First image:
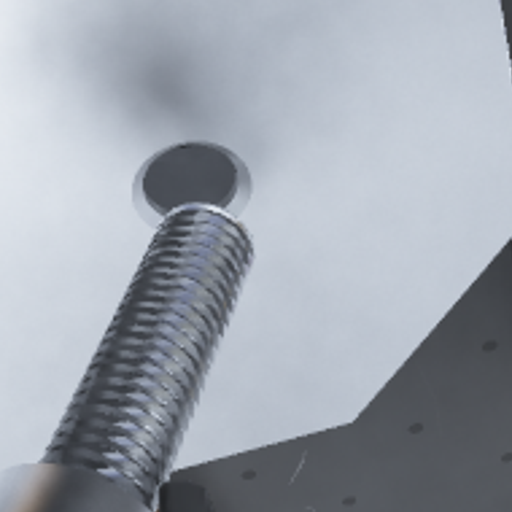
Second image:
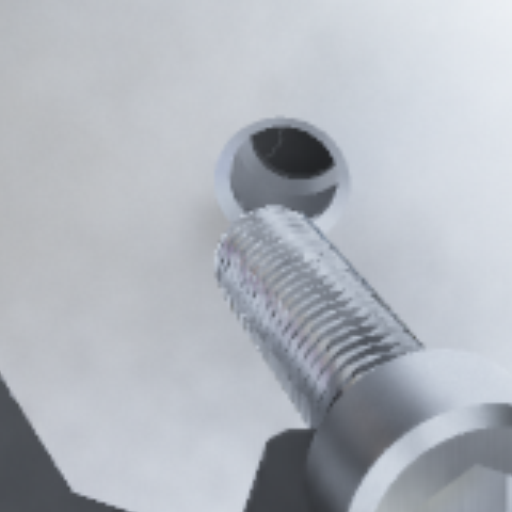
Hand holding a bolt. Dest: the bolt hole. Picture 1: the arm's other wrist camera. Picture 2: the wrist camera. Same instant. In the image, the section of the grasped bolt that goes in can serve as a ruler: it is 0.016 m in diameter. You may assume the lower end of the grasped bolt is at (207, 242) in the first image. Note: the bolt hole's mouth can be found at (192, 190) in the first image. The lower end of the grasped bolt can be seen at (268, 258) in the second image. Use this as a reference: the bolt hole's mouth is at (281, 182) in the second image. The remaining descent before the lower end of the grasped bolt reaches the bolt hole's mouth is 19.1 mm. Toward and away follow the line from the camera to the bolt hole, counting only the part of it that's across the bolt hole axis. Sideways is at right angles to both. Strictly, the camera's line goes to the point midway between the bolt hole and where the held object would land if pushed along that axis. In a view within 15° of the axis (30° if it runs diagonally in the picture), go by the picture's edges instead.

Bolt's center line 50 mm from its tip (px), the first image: (100, 479)
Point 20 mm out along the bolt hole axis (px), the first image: (205, 266)
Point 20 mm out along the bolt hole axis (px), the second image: (265, 232)
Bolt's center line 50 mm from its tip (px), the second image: (392, 421)
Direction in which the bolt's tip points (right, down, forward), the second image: [-0.39, -0.46, 0.80]
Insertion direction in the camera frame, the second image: [-0.02, -0.51, 0.86]
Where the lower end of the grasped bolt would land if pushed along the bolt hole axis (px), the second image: (283, 209)
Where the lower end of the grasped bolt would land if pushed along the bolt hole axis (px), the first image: (193, 170)

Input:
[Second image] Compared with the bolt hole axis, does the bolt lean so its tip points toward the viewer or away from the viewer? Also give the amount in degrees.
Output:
Away, 8°

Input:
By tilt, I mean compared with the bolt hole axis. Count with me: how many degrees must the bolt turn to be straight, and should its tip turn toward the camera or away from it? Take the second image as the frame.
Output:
8 degrees, toward the camera.

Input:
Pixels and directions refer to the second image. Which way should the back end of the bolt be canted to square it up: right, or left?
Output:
It should be canted left.

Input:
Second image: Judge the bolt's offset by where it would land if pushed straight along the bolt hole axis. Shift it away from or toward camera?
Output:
Toward
